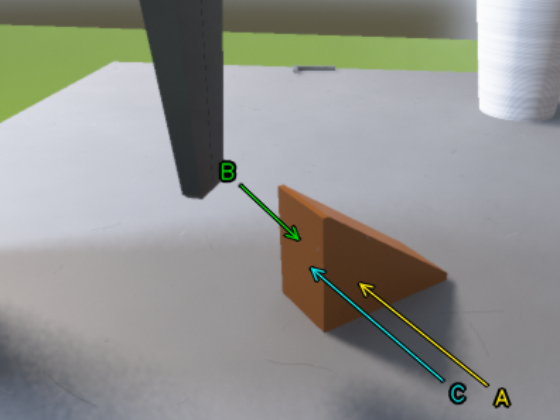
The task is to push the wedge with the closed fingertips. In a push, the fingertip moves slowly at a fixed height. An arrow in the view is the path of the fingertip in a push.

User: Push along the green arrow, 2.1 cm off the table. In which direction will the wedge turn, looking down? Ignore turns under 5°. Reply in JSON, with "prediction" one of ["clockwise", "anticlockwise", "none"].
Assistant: {"prediction": "anticlockwise"}
